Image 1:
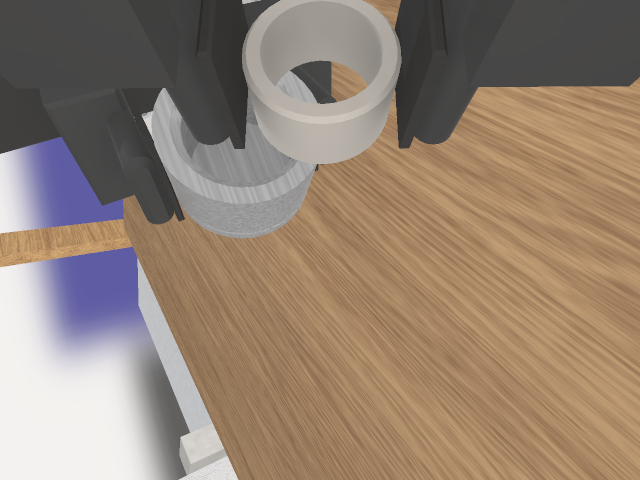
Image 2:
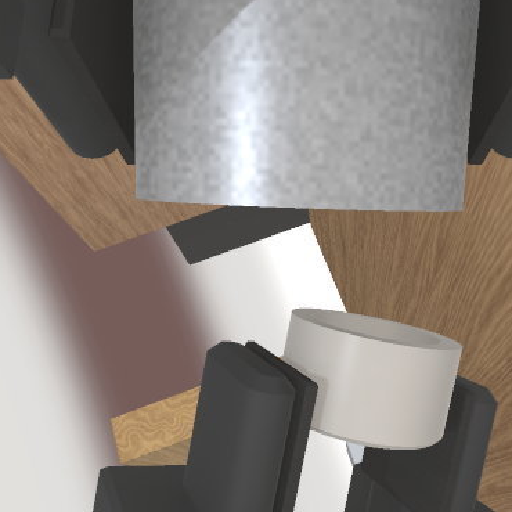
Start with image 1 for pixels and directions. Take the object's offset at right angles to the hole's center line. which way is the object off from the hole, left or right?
right
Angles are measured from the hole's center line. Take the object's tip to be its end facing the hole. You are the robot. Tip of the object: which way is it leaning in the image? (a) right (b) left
a
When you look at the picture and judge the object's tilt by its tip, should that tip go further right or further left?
The tip should go further left.
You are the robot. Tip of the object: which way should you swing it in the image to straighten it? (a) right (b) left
b
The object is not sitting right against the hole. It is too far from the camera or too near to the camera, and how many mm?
Too near to the camera, by 3.6 mm.
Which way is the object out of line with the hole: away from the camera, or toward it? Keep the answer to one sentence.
It is out of line toward the camera.
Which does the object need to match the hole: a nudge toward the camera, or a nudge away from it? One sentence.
It needs a nudge away from the camera.
